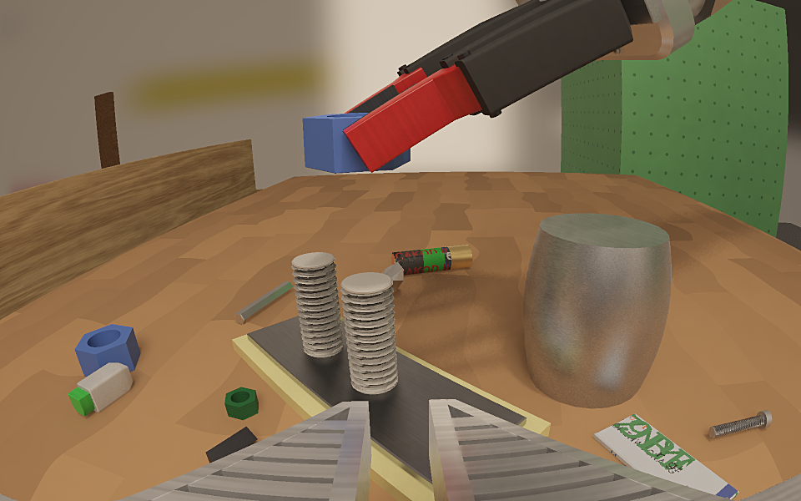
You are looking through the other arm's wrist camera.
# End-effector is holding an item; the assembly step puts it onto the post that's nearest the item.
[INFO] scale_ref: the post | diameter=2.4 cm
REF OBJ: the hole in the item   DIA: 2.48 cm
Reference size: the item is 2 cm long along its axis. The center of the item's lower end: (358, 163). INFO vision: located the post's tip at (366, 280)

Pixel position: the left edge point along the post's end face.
(342, 282)
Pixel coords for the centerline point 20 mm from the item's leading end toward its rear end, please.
(357, 116)
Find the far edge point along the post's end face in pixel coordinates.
(365, 272)
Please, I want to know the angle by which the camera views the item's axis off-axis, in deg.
80.8°
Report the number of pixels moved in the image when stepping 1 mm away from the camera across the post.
0.8
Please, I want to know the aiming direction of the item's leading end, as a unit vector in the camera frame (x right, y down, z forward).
[0.01, 0.93, 0.36]
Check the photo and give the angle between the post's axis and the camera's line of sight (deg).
68.8°
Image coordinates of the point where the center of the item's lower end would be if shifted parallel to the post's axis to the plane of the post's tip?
(366, 280)
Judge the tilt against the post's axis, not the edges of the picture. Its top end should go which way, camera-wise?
Away from the camera.
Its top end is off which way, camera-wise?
Toward the camera.
